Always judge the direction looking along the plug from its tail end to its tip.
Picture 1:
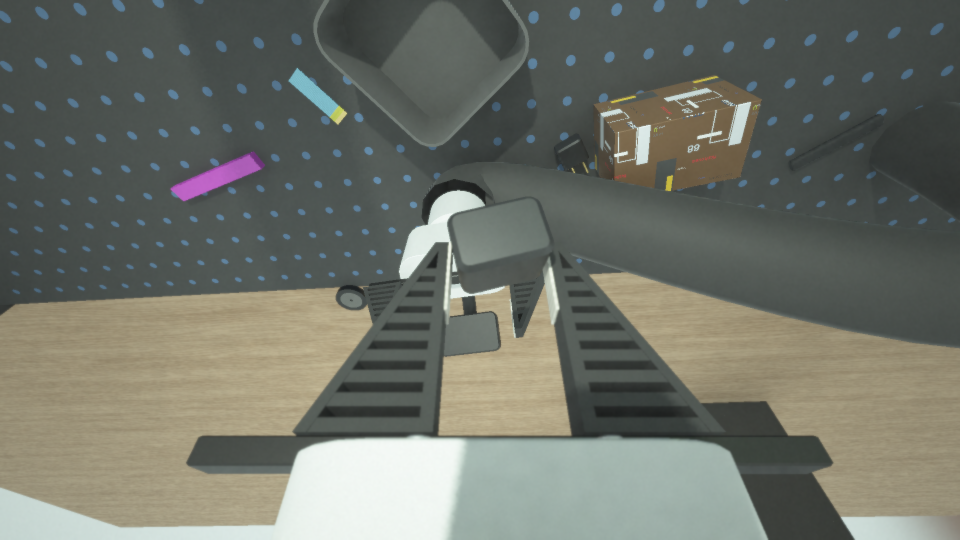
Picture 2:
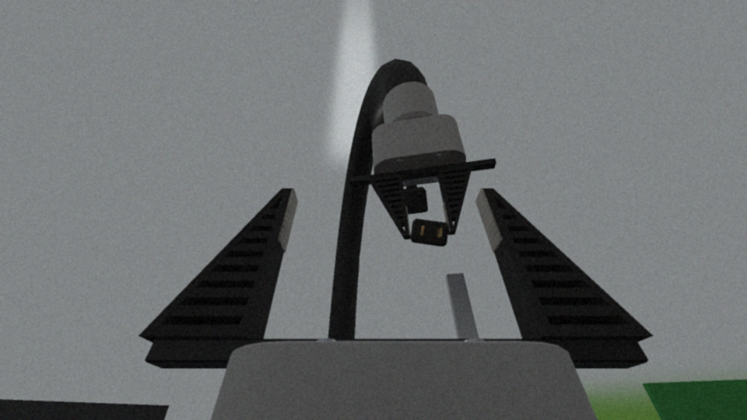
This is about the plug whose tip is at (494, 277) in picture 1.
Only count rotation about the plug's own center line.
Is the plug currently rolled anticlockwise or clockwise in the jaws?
Anticlockwise
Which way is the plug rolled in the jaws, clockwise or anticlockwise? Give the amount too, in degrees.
Anticlockwise, 14°
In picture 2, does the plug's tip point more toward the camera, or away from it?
Toward
